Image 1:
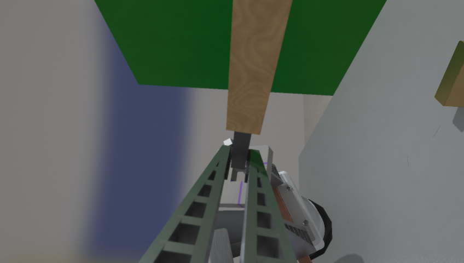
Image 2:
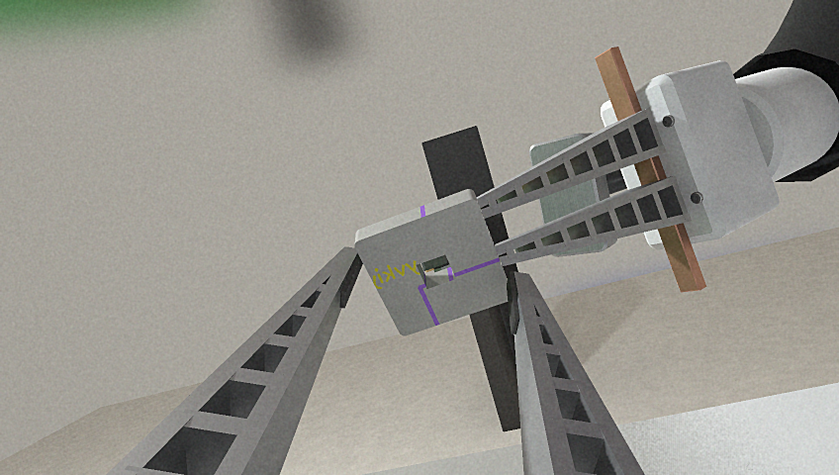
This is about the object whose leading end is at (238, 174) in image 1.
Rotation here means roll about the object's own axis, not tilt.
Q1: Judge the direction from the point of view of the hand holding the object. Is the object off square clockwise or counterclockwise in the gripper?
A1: Counterclockwise
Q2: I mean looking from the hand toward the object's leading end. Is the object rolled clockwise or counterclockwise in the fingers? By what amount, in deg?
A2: Counterclockwise, 28°
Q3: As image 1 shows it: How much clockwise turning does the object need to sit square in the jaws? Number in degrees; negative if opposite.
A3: -28
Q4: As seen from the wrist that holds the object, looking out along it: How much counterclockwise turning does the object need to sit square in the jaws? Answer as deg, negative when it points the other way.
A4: -28
